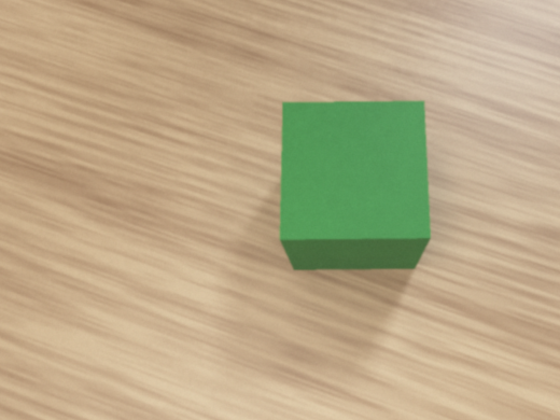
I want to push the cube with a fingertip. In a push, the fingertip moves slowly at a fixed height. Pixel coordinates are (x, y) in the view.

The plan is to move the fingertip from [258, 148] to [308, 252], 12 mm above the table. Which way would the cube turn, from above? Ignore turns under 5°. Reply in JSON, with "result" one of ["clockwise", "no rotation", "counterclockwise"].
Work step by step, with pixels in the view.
In the view, it goes mostly down.
The center of mass is at [354, 192]. Projected to the push's height, it's at [353, 200].
The push's line passes left of the center of mass.
Pushing down, left of the center of mass, turns it counterclockwise.
Answer: {"result": "counterclockwise"}
